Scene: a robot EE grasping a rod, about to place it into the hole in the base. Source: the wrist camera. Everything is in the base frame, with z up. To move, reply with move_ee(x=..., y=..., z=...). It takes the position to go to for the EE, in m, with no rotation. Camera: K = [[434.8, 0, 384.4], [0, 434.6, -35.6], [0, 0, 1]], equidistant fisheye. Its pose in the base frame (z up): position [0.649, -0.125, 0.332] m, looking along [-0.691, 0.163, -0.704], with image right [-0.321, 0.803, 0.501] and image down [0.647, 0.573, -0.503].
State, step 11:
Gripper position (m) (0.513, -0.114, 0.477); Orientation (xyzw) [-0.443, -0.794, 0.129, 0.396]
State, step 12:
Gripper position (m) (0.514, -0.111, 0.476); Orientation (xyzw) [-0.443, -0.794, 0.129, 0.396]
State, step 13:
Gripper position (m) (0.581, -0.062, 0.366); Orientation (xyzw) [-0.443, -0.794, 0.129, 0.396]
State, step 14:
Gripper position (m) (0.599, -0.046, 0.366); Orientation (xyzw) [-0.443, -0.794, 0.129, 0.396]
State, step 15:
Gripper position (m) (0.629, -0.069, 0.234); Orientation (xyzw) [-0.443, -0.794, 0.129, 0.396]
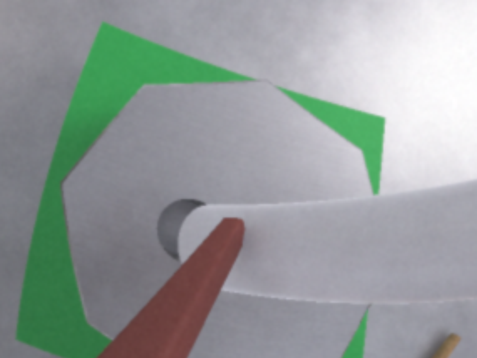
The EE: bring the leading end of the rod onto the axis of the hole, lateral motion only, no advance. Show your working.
Now at (0.629, -0.069, 0.234)
Move by (-0.002, -0.003, 0.000)
x: 0.629 - 0.002 = 0.627
y: -0.069 - 0.003 = -0.072
z: 0.234 + 0.000 = 0.234
So: move_ee(x=0.627, y=-0.072, z=0.234)
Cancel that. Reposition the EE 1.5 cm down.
move_ee(x=0.629, y=-0.069, z=0.219)
